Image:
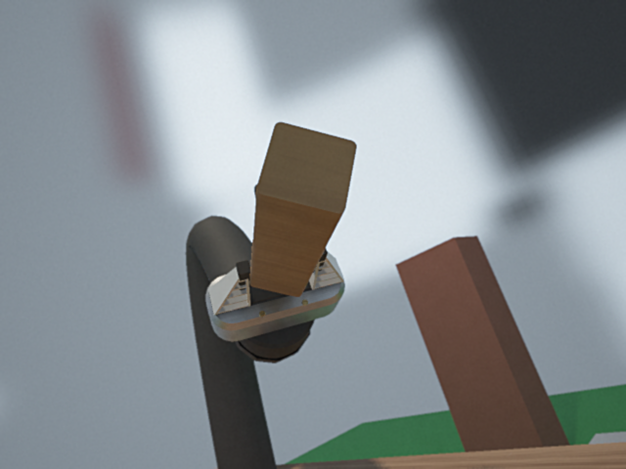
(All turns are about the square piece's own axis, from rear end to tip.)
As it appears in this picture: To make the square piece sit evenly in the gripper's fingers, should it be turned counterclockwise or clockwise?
counterclockwise
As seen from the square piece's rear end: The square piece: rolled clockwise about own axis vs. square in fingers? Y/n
no
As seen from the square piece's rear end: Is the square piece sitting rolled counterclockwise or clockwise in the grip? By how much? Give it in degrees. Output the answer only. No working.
28° counterclockwise
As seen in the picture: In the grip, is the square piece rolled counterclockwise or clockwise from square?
clockwise
